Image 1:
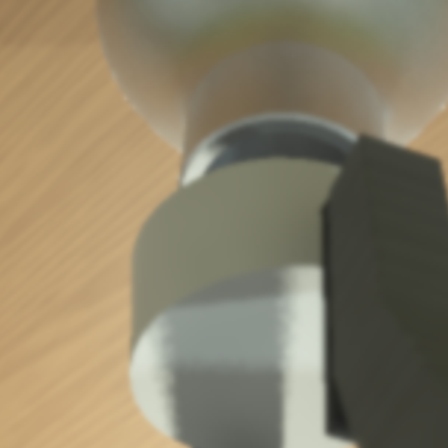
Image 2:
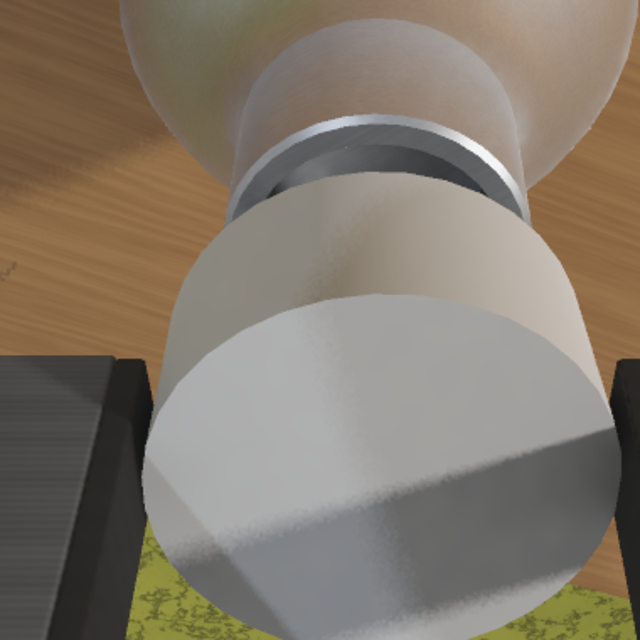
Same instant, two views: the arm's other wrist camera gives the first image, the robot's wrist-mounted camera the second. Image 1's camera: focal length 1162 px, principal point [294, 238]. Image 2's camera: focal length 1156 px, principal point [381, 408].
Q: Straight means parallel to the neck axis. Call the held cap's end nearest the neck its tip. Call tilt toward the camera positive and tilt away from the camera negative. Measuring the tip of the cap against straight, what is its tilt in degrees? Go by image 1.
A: +4°
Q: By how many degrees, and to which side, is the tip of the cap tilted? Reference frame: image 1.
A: 6° to the left
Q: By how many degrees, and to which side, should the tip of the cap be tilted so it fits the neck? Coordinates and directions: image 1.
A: 6° to the right
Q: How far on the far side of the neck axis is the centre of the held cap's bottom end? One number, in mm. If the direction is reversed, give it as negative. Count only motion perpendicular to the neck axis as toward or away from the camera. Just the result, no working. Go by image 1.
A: -1
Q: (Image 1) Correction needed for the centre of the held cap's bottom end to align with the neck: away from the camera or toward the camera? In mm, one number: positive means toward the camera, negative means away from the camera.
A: -1
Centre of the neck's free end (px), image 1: [283, 204]
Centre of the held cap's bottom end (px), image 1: [272, 263]
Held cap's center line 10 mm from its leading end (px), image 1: [279, 323]
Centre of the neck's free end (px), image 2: [377, 254]
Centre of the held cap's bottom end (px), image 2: [376, 357]
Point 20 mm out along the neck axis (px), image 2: [377, 406]
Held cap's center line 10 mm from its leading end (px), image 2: [379, 430]
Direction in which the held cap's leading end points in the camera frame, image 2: [-0.03, -0.61, 0.79]
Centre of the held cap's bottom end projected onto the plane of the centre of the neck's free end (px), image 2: [376, 266]
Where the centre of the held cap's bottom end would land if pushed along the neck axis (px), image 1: [274, 200]
